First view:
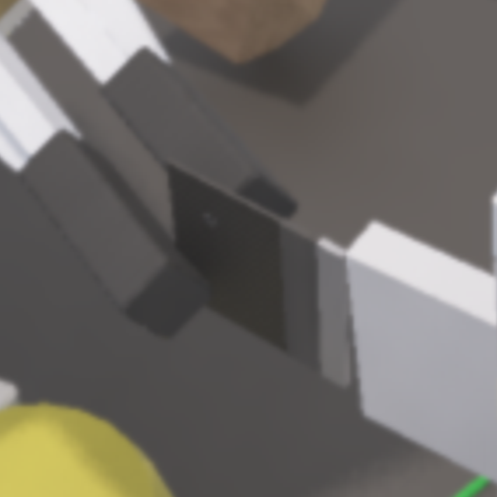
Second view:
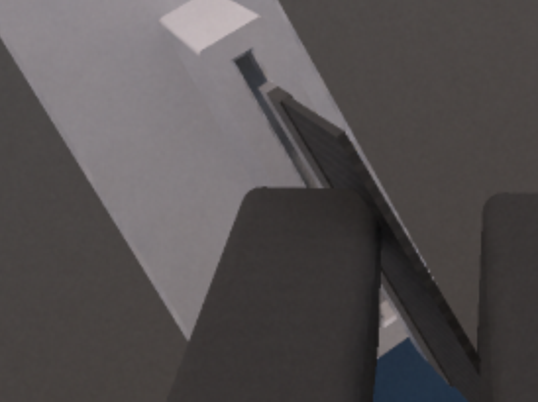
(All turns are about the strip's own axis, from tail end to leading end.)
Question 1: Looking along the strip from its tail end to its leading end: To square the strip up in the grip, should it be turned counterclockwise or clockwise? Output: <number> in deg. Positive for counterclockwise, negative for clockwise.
-33
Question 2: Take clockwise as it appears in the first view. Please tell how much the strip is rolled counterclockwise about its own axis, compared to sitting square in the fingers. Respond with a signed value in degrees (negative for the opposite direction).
-33
